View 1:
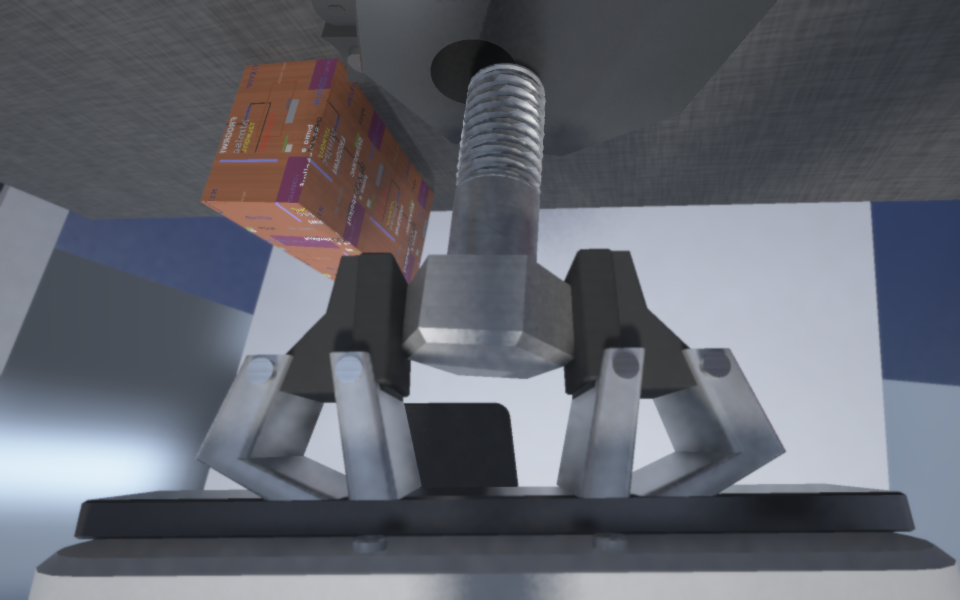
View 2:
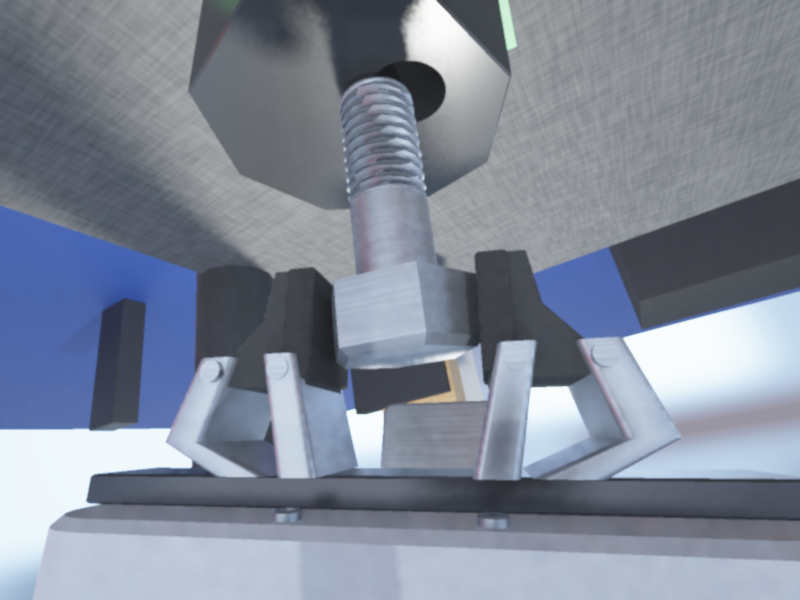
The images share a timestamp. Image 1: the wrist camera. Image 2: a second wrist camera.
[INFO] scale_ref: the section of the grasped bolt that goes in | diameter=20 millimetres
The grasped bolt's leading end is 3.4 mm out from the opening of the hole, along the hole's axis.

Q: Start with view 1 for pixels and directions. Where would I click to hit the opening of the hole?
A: (473, 75)

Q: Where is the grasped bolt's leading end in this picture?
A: (506, 93)

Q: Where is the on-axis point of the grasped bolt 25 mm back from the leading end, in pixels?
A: (498, 176)

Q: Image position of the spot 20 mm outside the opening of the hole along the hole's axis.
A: (471, 144)

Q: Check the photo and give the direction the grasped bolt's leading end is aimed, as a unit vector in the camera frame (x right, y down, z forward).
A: [0.09, -0.93, 0.35]

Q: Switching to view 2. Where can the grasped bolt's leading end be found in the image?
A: (375, 103)

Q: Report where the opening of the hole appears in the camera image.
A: (406, 95)

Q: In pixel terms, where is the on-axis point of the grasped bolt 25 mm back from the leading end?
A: (386, 185)

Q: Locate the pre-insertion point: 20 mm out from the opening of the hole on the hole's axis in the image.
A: (410, 155)

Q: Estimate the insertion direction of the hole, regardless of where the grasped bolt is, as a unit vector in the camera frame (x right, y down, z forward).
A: [-0.04, -0.94, 0.33]

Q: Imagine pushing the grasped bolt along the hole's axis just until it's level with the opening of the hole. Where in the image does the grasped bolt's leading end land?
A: (375, 94)

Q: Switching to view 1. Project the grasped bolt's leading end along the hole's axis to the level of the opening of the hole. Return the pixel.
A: (506, 82)

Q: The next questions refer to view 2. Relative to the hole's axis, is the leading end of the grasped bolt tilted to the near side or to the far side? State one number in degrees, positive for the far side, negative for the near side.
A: -3

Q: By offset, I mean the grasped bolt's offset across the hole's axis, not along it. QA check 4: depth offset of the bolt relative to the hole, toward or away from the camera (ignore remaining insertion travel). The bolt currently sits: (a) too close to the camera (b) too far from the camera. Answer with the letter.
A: a

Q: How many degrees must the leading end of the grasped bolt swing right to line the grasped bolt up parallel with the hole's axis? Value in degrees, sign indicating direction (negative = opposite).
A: 4
